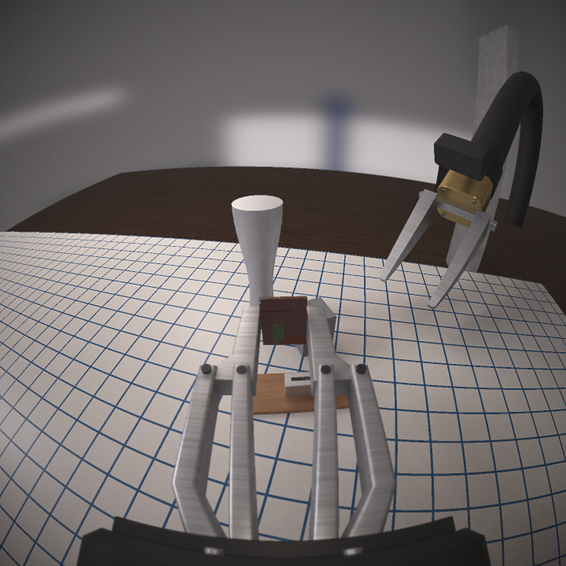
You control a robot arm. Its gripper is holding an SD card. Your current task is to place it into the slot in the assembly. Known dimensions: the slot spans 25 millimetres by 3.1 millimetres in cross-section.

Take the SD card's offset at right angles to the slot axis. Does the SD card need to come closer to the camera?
No.

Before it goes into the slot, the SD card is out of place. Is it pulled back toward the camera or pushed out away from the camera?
Pulled back

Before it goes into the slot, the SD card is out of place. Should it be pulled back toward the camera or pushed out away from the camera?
Pushed out

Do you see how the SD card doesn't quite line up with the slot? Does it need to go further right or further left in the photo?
It needs to go further right.

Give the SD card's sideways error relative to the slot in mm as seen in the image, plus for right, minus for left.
-16.5 mm

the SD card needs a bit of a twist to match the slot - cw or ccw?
ccw

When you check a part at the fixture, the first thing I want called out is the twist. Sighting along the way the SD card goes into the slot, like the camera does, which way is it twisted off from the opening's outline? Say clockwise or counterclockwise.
clockwise

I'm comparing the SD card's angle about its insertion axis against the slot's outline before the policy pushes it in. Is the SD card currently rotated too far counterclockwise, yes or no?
No.
